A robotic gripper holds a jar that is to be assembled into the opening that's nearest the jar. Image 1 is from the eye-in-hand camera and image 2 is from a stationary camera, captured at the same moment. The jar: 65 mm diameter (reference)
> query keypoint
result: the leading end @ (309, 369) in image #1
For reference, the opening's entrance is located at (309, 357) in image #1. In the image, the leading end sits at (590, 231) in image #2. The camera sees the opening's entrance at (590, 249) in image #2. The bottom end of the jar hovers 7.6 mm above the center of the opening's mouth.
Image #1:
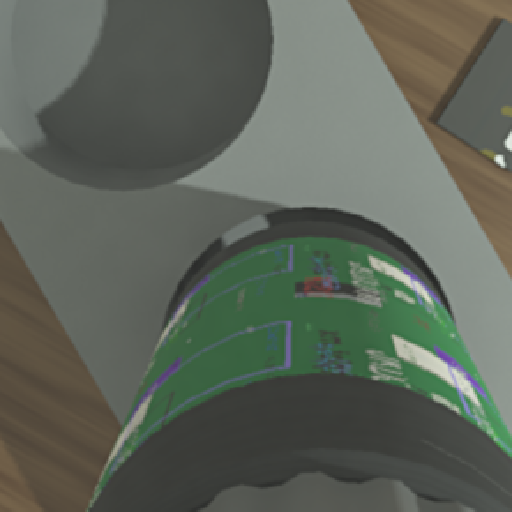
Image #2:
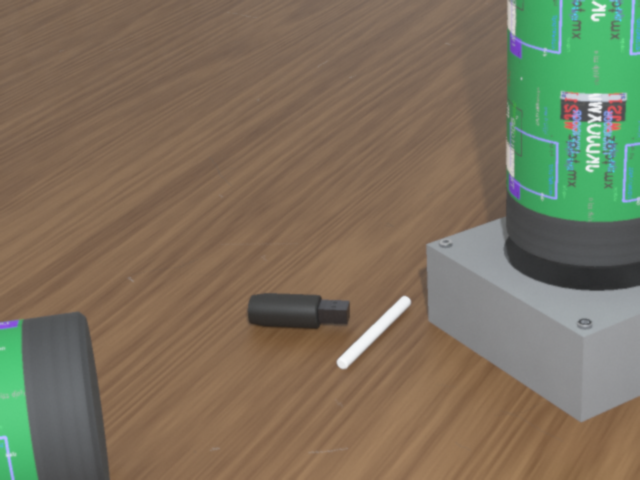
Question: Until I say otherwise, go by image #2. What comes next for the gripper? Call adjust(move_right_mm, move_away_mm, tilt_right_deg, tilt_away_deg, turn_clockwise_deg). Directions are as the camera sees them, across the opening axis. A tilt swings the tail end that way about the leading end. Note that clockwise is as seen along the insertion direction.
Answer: adjust(0.2, 0.0, 0, 0, 0)
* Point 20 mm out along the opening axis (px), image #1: (310, 386)
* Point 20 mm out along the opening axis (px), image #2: (592, 202)
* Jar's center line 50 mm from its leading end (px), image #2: (595, 110)
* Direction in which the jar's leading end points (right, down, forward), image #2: [0.06, 0.89, 0.45]
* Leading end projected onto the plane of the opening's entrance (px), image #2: (590, 249)
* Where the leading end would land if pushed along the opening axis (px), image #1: (309, 358)
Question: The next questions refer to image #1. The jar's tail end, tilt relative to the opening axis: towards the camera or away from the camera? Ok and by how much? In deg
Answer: 0 degrees
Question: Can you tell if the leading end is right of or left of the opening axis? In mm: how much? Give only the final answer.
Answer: 0.0 mm
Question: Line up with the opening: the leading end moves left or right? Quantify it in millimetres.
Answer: 0.0 mm
